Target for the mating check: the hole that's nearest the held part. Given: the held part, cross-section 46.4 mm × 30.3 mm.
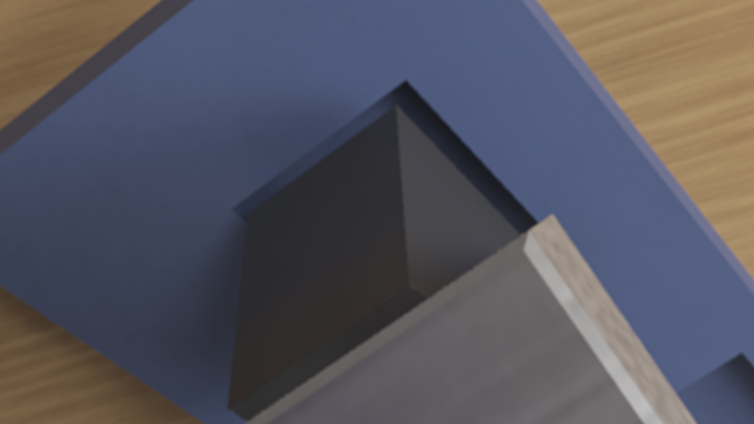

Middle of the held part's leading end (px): (420, 253)
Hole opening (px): (426, 250)
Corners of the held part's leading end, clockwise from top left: (247, 212), (396, 104), (572, 289), (439, 376)
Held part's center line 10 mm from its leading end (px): (423, 288)
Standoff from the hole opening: 5 mm
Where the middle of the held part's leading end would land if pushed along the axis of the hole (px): (418, 238)
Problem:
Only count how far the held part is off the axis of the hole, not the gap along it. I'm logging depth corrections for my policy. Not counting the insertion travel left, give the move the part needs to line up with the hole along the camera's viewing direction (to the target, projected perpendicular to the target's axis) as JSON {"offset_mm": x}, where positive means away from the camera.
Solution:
{"offset_mm": 3}
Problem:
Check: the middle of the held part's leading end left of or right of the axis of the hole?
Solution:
Left
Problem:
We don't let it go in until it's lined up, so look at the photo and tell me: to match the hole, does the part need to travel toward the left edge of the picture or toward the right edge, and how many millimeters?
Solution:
Toward the right edge, 1 mm
